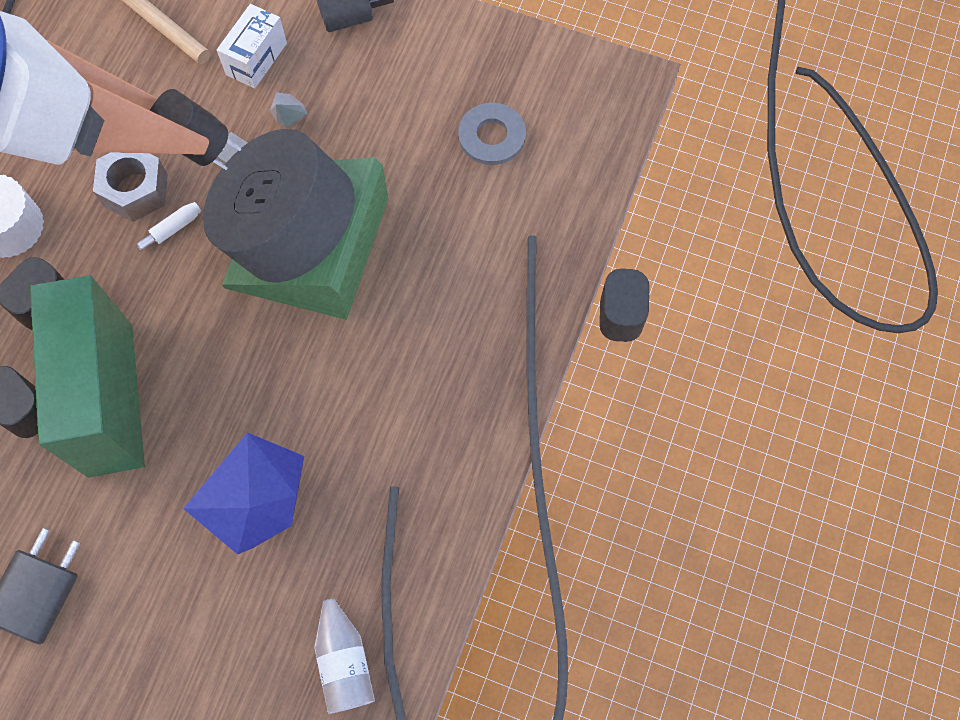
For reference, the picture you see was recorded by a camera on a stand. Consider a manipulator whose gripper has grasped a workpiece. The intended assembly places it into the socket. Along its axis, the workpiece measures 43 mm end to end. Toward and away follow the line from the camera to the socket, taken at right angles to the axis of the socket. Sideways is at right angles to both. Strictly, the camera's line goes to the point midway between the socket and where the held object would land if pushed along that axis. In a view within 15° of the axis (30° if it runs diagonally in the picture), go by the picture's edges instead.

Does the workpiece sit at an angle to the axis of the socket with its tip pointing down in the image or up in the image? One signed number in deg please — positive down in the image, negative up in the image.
-7

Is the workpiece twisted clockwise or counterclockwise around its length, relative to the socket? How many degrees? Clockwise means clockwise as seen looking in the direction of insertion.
clockwise, 32°

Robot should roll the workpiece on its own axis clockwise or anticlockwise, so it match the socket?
anticlockwise

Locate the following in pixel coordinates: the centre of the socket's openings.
(257, 191)

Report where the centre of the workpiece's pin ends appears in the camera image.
(227, 153)

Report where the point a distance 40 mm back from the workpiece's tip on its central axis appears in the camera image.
(172, 118)

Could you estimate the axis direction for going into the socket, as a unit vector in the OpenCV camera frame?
[0.48, 0.42, 0.77]

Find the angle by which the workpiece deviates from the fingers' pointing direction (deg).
16°

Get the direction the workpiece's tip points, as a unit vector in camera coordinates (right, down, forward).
[0.51, 0.30, 0.80]

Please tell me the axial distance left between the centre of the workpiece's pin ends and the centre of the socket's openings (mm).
31.0 mm

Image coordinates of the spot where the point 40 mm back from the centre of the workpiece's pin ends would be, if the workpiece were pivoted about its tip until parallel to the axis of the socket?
(176, 109)

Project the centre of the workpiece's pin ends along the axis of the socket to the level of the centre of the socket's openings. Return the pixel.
(263, 184)

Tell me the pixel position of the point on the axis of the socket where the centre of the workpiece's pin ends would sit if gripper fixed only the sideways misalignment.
(221, 161)

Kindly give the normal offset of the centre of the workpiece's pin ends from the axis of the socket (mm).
5.4 mm
